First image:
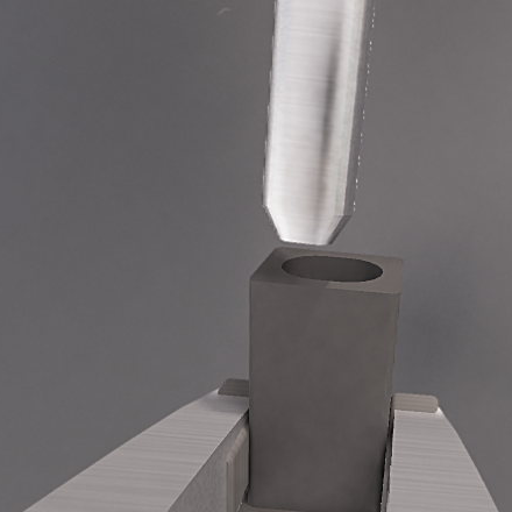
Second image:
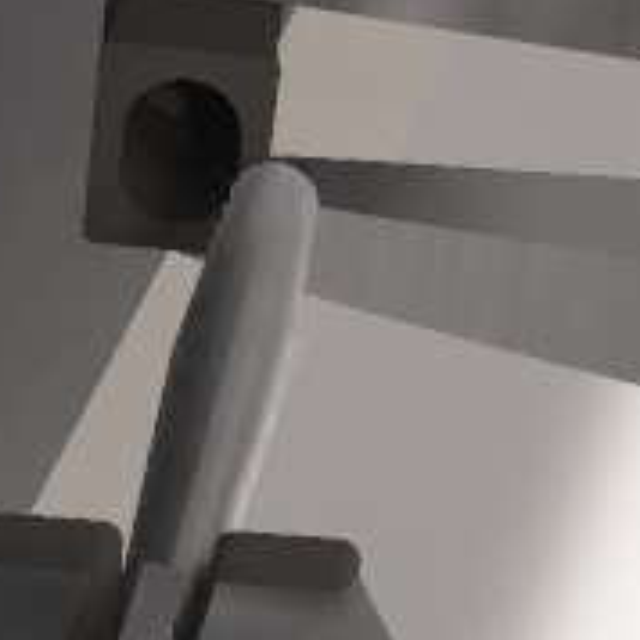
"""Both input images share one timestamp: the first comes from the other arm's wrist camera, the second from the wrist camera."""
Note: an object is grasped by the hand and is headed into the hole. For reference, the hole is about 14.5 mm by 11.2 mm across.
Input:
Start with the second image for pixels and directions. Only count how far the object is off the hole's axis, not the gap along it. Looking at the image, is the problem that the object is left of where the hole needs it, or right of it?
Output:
It's right of it.
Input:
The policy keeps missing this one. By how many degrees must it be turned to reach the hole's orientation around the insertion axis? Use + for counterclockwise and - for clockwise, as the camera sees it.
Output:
5°
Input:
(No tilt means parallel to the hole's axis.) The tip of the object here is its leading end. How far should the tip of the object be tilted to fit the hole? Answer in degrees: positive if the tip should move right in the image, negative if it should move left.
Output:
-6°
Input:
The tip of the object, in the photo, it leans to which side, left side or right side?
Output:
right
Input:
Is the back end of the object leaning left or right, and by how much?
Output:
Left, 6°
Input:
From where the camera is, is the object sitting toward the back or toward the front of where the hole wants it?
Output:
back
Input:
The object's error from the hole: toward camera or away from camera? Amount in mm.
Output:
Away from camera, 3.4 mm.
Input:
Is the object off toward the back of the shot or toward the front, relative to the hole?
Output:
Toward the back
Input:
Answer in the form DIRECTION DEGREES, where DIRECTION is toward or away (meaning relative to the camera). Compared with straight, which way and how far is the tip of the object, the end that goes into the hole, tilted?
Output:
away 2
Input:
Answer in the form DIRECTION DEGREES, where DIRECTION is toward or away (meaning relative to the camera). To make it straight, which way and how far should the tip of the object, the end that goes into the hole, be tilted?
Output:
toward 2
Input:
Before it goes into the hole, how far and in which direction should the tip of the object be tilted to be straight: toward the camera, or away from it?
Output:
2° toward the camera
